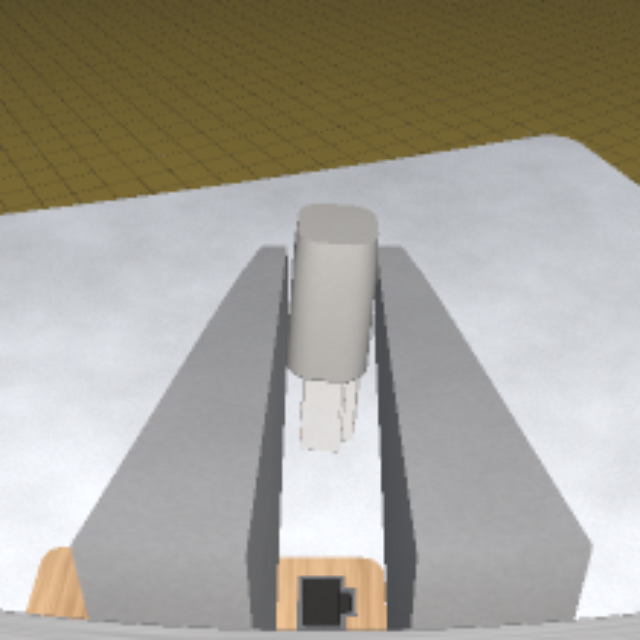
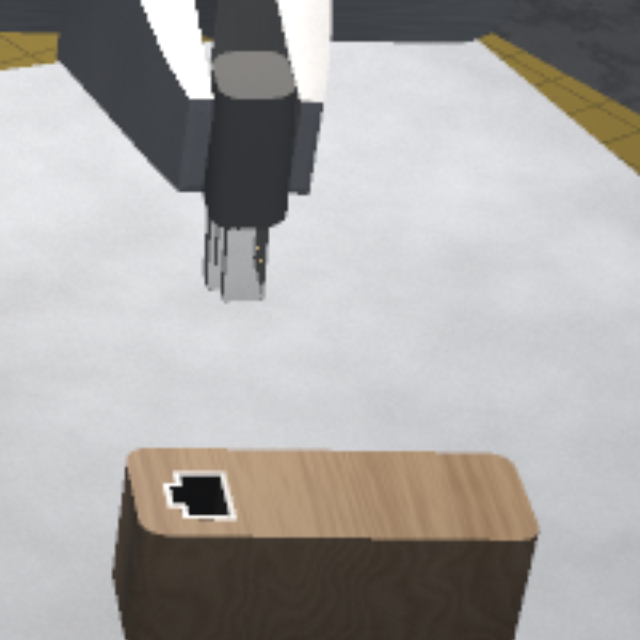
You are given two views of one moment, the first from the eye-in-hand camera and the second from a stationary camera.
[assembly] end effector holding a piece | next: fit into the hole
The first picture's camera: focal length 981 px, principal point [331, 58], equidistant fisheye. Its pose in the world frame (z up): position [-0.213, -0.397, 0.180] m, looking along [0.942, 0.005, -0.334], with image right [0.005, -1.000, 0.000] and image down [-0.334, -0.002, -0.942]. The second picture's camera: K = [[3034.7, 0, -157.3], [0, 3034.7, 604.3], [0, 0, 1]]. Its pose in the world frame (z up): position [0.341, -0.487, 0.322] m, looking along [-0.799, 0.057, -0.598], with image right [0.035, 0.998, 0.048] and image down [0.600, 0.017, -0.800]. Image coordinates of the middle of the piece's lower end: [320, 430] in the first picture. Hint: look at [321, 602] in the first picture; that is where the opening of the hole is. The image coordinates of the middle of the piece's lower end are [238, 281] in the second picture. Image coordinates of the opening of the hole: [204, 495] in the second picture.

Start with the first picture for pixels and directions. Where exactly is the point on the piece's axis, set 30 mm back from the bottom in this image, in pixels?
[333, 276]
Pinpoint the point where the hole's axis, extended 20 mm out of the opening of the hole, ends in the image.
[320, 535]
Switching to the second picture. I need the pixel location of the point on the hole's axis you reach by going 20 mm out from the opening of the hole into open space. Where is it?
[218, 398]
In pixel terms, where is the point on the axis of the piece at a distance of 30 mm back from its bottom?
[250, 124]
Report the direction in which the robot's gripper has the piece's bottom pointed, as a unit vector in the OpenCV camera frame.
[0.02, 0.75, 0.66]
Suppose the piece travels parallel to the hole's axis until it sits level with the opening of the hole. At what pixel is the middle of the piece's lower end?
[205, 502]
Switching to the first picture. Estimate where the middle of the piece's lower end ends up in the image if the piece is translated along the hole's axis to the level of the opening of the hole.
[321, 594]
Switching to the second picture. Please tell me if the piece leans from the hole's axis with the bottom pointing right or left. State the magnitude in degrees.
Right, 3 degrees
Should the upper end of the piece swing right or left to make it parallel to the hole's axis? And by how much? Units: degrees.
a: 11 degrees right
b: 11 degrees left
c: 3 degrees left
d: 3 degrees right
d
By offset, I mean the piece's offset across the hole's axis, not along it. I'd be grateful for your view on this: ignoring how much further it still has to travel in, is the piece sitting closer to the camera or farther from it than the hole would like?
closer
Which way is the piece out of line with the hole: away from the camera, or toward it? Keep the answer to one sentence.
It is out of line toward the camera.
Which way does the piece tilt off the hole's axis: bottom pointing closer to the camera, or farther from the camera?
Farther
